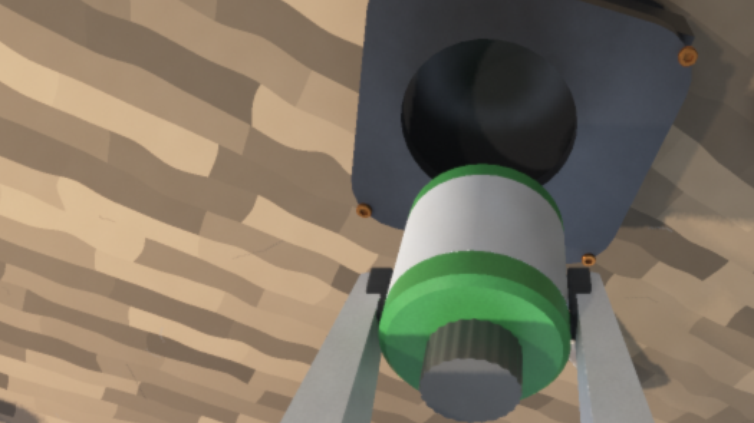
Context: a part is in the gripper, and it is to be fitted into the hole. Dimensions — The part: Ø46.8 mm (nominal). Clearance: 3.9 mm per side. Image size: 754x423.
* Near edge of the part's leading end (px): [491, 167]
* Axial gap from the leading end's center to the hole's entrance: 24.6 mm
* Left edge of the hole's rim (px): [400, 120]
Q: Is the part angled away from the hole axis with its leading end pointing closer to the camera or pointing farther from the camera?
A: Farther
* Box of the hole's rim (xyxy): [400, 39, 577, 200]
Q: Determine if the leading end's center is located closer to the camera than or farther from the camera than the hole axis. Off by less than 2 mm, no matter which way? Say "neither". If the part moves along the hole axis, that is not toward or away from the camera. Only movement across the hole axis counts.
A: Farther
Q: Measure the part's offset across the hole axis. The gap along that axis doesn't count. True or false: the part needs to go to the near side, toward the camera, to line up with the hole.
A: True
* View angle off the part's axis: 36°
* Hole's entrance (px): [489, 128]
